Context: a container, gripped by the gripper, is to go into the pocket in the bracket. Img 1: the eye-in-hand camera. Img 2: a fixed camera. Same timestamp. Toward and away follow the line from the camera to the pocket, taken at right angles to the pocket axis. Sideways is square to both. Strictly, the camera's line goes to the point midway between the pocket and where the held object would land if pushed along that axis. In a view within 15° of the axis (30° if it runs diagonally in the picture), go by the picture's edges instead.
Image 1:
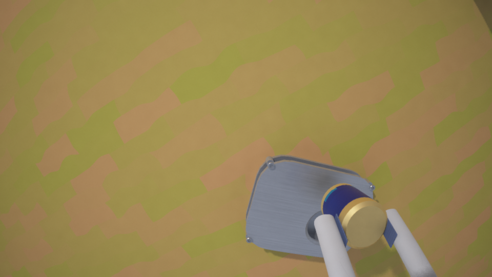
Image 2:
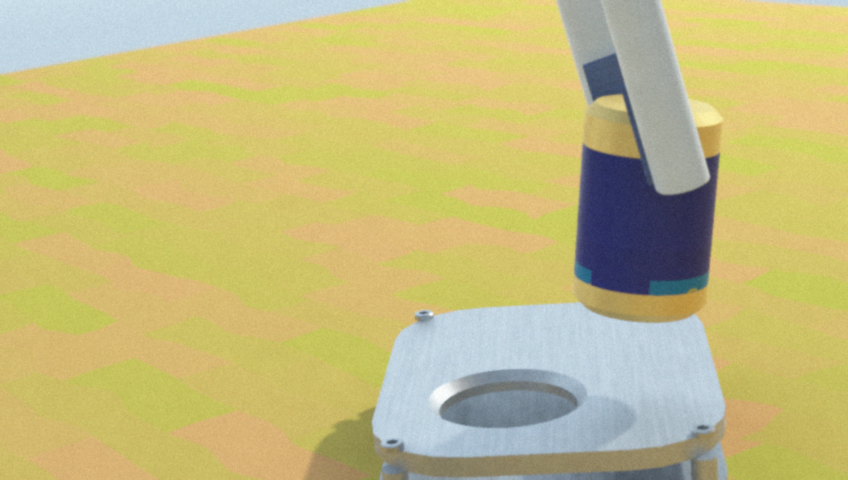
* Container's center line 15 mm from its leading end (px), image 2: (644, 233)

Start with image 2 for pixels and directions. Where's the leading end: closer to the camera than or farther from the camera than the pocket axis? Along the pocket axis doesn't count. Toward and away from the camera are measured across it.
Farther

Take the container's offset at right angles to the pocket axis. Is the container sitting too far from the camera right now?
Yes
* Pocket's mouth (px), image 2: (507, 397)
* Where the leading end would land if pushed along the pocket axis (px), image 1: (332, 192)

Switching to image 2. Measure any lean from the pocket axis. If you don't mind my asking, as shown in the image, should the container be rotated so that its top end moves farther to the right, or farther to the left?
Its top end should move 7° farther to the left.

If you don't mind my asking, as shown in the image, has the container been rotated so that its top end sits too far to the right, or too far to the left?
Its top end sits 7° too far to the right.
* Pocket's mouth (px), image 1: (326, 227)
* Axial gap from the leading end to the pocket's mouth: 16 mm

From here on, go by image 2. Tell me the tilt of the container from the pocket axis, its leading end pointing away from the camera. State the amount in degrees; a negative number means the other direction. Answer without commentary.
-1

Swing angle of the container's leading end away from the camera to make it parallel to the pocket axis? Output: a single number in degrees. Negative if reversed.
+1
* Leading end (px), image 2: (638, 305)
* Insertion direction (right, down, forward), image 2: [0.08, 0.96, 0.27]
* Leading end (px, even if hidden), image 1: (339, 202)
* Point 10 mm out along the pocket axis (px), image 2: (504, 350)
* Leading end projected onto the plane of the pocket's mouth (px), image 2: (642, 380)
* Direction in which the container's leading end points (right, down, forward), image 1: [-0.01, -0.08, 1.00]
